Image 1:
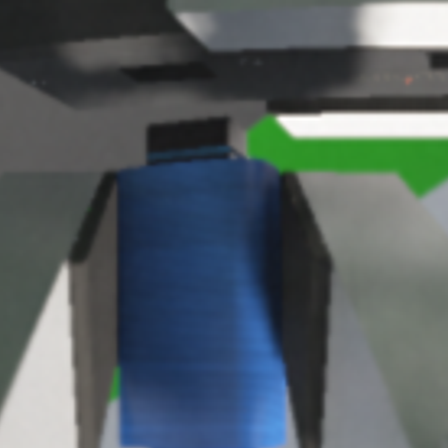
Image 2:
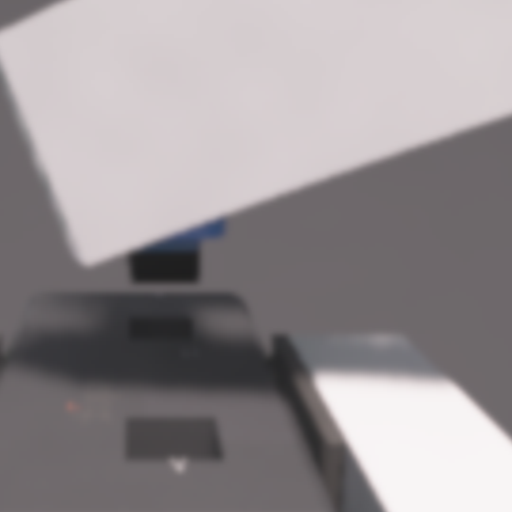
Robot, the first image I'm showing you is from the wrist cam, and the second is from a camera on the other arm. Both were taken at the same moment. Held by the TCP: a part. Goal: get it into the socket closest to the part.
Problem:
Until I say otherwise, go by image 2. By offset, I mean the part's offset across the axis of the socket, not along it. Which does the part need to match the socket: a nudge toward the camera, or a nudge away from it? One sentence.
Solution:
It needs a nudge away from the camera.

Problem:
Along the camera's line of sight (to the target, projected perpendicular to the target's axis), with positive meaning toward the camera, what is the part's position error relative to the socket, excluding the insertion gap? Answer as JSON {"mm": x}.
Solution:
{"mm": 4.0}
